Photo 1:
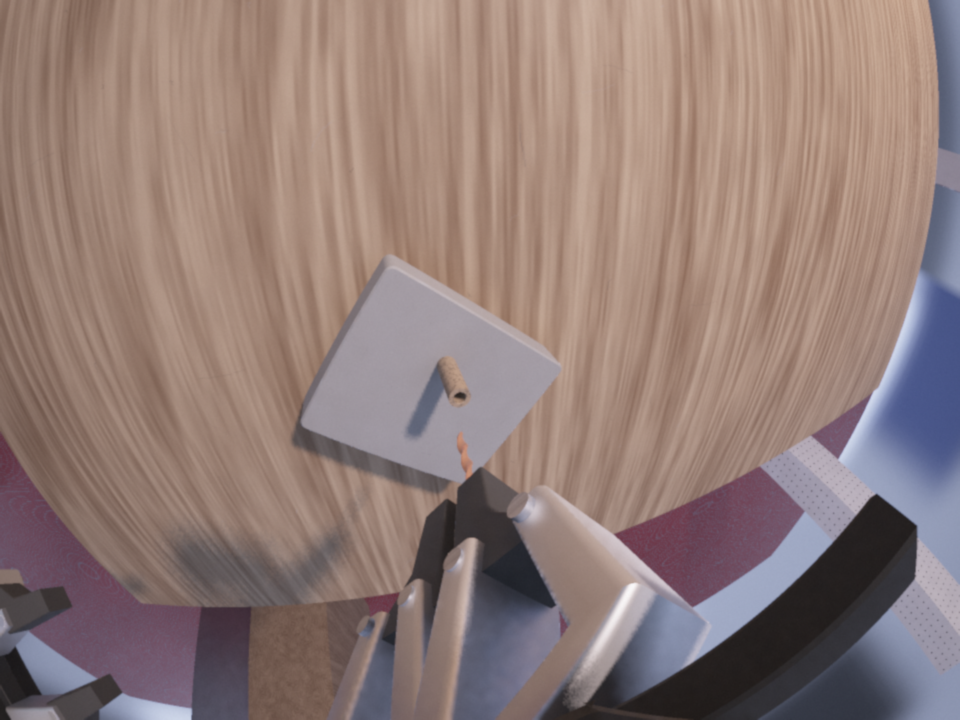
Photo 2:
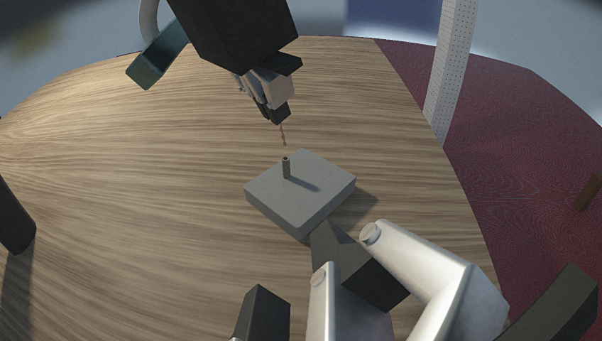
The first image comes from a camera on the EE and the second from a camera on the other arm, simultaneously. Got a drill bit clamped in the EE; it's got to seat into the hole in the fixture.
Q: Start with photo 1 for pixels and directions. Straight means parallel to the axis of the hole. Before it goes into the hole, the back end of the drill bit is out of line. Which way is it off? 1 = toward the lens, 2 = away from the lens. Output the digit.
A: 1
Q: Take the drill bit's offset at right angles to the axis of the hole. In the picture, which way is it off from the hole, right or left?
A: left
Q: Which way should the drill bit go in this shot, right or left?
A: It should go right.
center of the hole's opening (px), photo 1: (459, 398)
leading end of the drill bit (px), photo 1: (459, 435)
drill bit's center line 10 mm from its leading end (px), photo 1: (464, 454)
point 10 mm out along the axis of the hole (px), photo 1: (466, 414)
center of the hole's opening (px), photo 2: (285, 158)
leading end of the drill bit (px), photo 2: (284, 145)
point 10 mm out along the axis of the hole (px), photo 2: (284, 150)
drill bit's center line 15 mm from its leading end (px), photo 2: (282, 132)
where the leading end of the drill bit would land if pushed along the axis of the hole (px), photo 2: (285, 161)
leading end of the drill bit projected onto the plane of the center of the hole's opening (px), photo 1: (447, 402)
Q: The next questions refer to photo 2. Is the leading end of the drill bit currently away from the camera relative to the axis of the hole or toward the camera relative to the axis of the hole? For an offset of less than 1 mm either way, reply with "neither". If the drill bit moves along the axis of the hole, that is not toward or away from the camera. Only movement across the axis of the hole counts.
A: toward
